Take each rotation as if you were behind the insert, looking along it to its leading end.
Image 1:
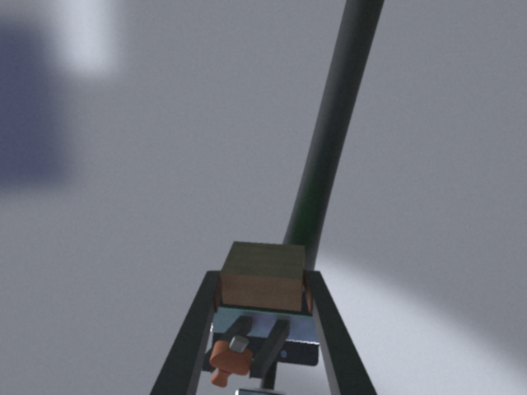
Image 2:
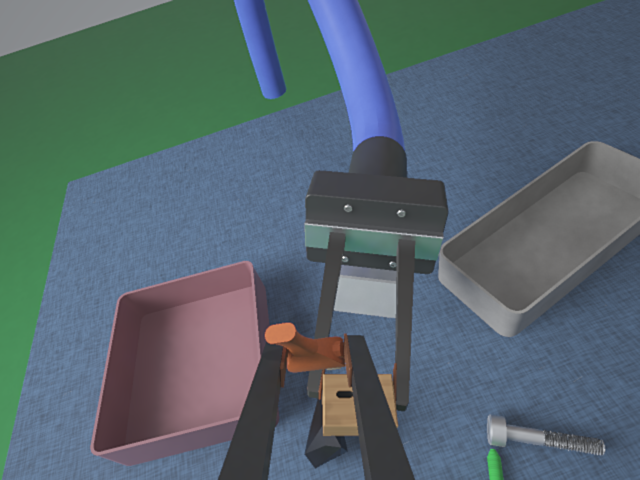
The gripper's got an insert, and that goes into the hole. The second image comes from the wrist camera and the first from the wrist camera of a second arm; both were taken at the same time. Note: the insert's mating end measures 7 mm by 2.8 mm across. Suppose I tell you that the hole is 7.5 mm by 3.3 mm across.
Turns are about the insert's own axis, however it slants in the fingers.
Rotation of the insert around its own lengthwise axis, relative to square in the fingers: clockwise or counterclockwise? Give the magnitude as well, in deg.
1.9 deg counterclockwise
